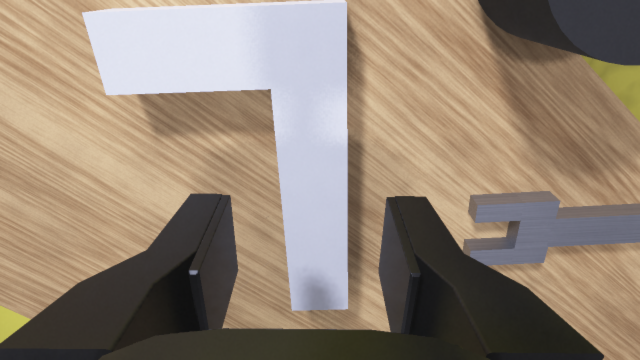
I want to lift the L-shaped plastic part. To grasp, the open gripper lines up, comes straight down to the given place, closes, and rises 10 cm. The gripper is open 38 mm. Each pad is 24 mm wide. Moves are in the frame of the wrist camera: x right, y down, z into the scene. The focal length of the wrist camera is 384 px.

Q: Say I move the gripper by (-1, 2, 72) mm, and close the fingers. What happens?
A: It's held firmly, and lifts cleanly.
